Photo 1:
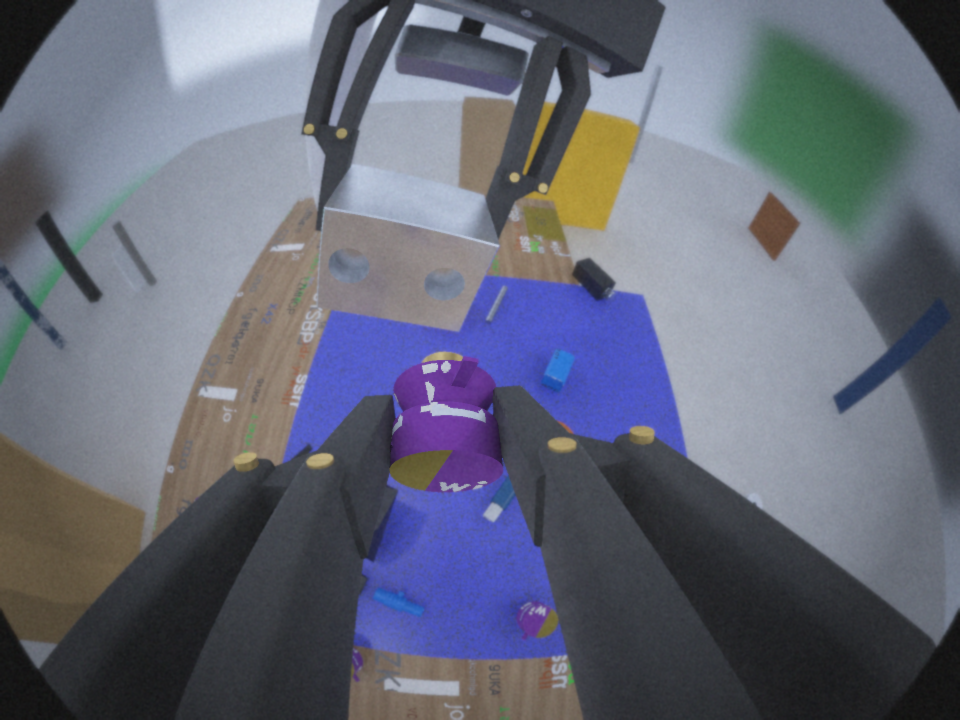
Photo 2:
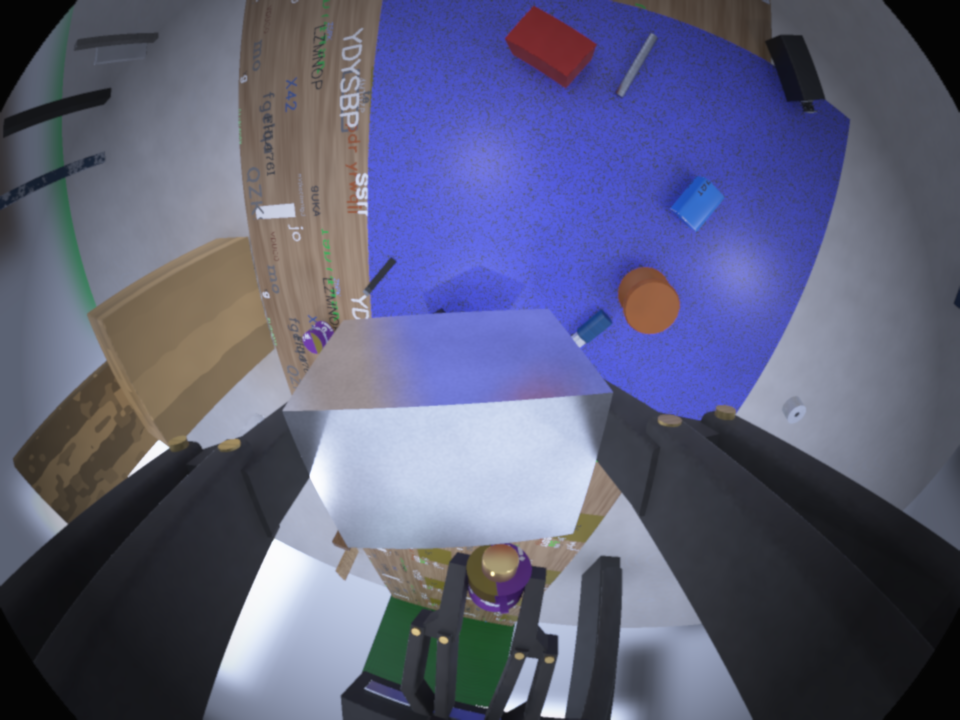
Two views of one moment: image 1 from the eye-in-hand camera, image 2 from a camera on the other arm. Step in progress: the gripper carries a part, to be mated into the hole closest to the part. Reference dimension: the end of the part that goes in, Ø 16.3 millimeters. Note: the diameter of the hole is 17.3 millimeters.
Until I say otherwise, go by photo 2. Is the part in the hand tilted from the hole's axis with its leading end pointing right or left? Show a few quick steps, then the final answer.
Leading end at [500, 557]
30 mm back along its center line: [496, 584]
If it were straight, that would be at [499, 583]
The difference has a component of 2.6 px left
At about 1.96 px/mm, that's 2.6 / 1.96 = 1.3 mm
Its back end leans asin(1.3 / 30) = 2° that way, so its leading end points right
Answer: right
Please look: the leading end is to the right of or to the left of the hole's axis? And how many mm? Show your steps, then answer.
Leading end at [500, 557], hole at [511, 483]
Gap along the axis ≈ 48.3 mm
Pushed straight in, it lands at [505, 492]
Its miss has a component of 5.8 px left
Scale that way ≈ 2.9 px/mm
Offset = 5.8 / 2.9 = 2.0 mm
Answer: left, 2.0 mm
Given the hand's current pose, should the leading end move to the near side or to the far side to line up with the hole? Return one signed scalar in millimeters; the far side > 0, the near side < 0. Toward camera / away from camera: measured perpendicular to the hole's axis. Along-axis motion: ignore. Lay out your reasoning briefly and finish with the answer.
Photo 2: leading end at [500, 557], hole at [511, 483]
Photo 1: leading end at [444, 368], hole at [444, 284]
Let g be the gap along the axis, d the offset away from photo 2's camera, and s the offset to the right in photo 2
s ≈ -2.0 mm
In photo 2 it looks 34.8 mm out along the axis: 0.65 g - 0.76 d - 0.01 s = 34.8
In photo 1 it looks 25.8 mm out along the axis: 0.61 g + 0.79 d + 0.11 s = 25.8
Solving: g = 48.4 mm, d = -4.4 mm
Answer: 4.4
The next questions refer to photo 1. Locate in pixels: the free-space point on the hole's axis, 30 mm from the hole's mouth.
[447, 335]
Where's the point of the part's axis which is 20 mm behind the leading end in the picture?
[445, 424]
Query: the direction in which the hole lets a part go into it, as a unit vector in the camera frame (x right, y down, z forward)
[-0.11, -0.77, 0.63]
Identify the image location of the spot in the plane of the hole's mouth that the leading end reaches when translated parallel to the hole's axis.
[440, 276]
